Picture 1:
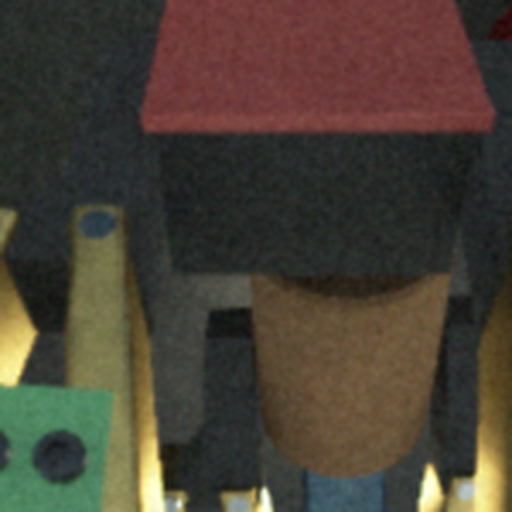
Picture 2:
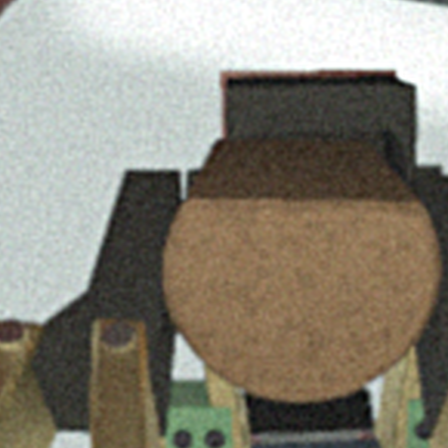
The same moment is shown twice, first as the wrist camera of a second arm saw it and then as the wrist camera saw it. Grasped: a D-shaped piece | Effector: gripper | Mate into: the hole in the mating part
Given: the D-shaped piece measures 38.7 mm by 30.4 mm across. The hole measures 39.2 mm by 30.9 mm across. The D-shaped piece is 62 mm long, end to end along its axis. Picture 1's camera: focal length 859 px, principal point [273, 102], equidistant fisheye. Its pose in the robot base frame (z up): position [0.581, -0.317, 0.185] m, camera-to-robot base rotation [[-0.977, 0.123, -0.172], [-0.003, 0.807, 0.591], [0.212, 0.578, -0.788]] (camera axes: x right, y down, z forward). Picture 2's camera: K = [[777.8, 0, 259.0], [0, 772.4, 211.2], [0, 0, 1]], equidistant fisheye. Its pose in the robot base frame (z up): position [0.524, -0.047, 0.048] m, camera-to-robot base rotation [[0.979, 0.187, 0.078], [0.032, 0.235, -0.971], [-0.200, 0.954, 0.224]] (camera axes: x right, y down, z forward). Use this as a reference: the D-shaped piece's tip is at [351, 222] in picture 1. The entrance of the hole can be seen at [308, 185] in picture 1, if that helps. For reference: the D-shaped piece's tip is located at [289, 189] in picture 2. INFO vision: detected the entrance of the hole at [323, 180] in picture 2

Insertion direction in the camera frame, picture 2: [-0.03, -0.25, 0.97]
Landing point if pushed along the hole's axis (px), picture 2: [287, 181]
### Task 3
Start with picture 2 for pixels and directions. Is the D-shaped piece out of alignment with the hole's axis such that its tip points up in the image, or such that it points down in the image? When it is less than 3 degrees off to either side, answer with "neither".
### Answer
neither
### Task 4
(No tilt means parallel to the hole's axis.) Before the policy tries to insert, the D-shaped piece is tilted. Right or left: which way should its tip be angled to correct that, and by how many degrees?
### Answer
Left, 2 degrees
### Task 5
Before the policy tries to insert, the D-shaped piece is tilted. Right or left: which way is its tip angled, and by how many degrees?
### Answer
Right, 2 degrees
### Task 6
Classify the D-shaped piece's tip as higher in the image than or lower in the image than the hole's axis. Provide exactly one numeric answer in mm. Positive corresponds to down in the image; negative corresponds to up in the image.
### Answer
0
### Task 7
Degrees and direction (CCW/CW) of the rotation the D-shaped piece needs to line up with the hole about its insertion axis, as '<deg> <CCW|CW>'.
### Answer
2 CCW
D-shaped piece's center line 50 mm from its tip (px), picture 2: [299, 256]
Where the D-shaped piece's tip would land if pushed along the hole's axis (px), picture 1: [354, 185]
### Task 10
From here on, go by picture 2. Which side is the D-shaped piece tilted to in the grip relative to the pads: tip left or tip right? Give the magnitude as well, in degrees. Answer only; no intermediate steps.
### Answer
0 degrees
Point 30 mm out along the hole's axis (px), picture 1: [304, 299]
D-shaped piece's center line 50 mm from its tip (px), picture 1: [345, 380]
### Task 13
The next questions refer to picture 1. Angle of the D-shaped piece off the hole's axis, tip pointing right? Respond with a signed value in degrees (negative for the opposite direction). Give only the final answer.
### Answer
-2
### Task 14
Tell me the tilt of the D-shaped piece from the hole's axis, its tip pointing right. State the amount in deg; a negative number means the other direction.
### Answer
-2
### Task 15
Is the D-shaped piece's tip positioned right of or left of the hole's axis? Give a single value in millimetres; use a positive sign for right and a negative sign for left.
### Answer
8
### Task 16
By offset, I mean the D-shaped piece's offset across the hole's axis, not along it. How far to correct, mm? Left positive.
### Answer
8 mm
